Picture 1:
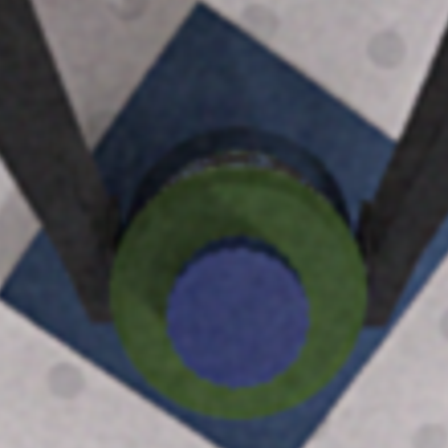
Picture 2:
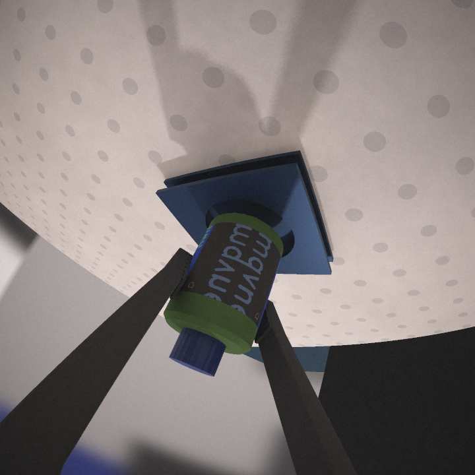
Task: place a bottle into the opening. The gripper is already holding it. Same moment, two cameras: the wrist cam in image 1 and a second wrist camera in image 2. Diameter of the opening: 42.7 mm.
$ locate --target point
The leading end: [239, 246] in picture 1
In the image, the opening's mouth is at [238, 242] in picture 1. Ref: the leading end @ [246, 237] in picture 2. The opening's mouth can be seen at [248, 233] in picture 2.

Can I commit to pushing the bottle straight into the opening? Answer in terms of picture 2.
Yes. It's lined up and straight, so slide it straight in.
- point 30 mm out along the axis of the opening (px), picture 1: [244, 270]
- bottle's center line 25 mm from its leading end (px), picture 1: [238, 269]
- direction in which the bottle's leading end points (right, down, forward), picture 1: [0.00, -0.19, 0.98]
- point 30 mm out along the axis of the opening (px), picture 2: [226, 291]
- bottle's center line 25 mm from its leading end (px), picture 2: [227, 284]
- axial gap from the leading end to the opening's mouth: 2 mm
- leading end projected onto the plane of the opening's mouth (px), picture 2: [248, 234]
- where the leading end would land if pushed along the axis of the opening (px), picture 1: [238, 244]
